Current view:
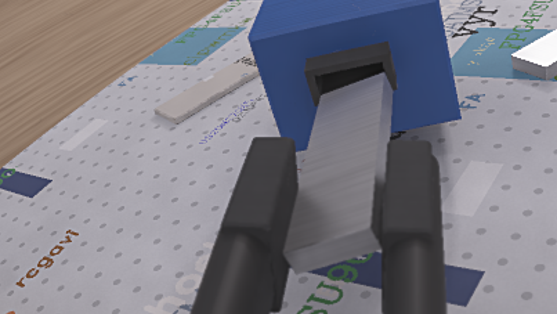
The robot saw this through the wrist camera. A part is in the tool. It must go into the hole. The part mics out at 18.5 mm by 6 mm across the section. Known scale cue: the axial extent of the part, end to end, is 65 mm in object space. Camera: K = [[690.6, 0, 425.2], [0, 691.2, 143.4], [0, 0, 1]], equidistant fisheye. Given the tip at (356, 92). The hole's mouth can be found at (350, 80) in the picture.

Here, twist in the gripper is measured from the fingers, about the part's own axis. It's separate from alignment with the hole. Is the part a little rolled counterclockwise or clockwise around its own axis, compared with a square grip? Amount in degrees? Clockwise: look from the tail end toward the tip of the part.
counterclockwise, 23°
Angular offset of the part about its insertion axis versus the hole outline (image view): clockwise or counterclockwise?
counterclockwise
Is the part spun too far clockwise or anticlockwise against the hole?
anticlockwise
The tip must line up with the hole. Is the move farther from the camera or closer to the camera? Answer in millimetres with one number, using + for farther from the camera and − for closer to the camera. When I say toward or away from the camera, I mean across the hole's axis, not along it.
0
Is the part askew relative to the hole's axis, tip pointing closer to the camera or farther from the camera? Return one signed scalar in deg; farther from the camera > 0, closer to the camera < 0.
0
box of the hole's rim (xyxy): [314, 62, 387, 98]
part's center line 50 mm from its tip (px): (339, 203)
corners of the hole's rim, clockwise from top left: (314, 76), (382, 62), (387, 84), (320, 98)
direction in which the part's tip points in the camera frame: [-0.01, -0.52, 0.86]
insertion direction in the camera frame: [-0.07, -0.53, 0.85]
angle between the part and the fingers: 0°
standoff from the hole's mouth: 7 mm
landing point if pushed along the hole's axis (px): (357, 81)
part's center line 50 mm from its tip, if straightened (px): (352, 205)
